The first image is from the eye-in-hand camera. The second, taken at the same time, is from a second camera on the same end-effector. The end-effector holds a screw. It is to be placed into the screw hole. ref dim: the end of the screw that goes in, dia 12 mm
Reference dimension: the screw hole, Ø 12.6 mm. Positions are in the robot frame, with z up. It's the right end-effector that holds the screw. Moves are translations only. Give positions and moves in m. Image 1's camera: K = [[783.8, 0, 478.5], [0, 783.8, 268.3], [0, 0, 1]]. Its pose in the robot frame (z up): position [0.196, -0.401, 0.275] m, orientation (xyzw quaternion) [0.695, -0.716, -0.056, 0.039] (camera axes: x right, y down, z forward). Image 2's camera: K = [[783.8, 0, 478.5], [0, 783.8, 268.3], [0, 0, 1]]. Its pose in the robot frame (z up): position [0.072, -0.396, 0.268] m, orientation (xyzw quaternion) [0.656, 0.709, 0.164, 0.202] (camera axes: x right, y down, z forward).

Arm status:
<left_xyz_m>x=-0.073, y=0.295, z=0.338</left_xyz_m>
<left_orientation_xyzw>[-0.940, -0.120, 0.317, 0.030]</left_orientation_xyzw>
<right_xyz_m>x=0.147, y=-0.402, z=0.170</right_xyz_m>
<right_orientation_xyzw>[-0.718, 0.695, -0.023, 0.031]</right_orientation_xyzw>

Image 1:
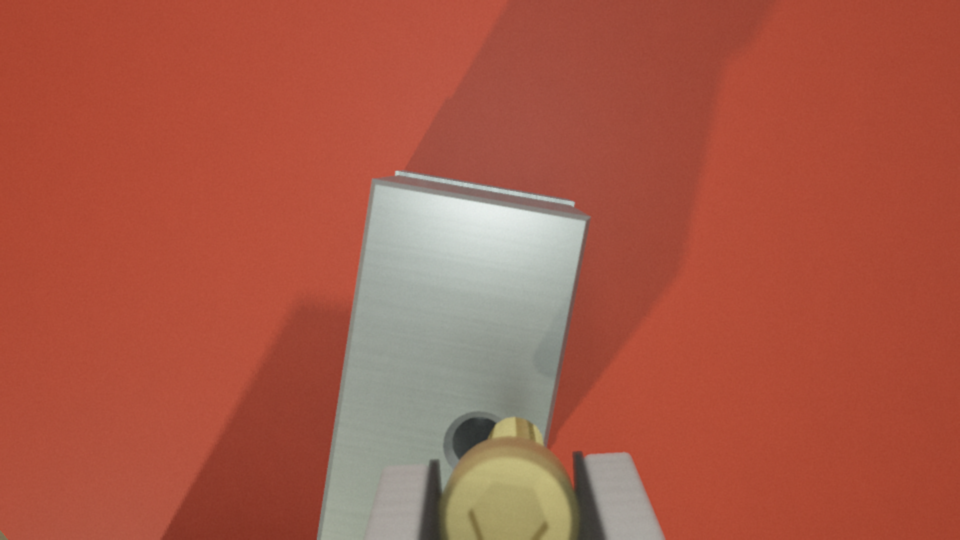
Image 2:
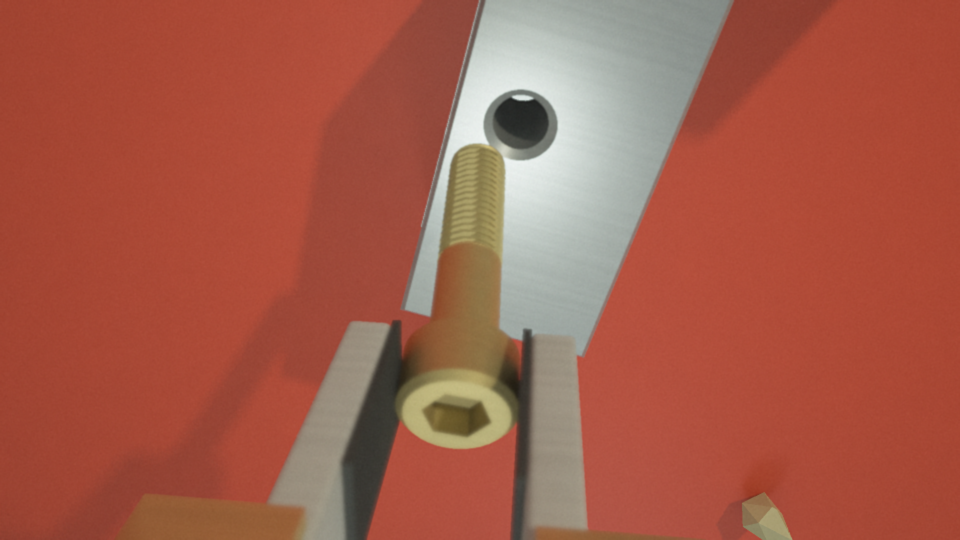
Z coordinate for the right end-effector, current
0.170
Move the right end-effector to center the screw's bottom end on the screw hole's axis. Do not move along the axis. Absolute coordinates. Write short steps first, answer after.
Now at x=0.147, y=-0.402, z=0.170
Move by x=-0.005, y=0.008, z=0.000
x: 0.147 - 0.005 = 0.142
y: -0.402 + 0.008 = -0.394
z: 0.170 + 0.000 = 0.170
Answer: x=0.142, y=-0.394, z=0.170
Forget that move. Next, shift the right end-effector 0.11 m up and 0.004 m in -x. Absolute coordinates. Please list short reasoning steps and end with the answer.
Now at x=0.147, y=-0.402, z=0.170
Move by x=-0.004, y=0.000, z=0.110
x: 0.147 - 0.004 = 0.143
y: -0.402 + 0.000 = -0.402
z: 0.170 + 0.110 = 0.280
Answer: x=0.143, y=-0.402, z=0.280
